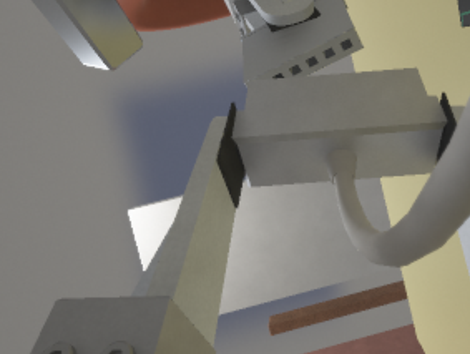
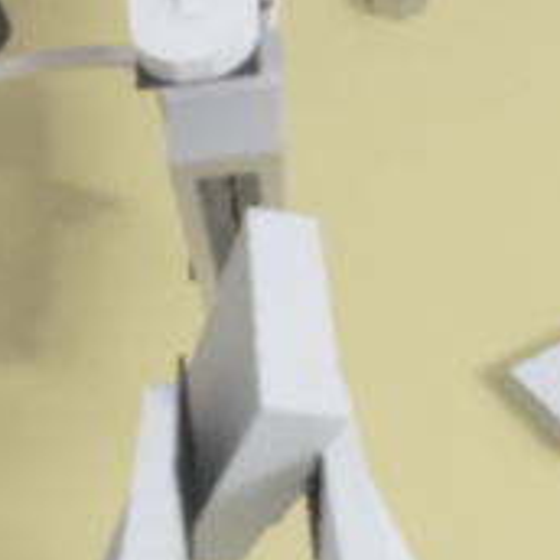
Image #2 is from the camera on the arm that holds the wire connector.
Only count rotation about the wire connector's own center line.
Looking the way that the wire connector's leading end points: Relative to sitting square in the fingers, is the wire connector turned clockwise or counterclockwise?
clockwise

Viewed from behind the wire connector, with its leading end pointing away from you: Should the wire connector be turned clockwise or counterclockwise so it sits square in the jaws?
counterclockwise

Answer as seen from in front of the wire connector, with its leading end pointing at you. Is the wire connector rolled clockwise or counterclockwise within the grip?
counterclockwise

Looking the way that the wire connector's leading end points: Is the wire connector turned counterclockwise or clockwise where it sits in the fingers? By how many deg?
18° clockwise
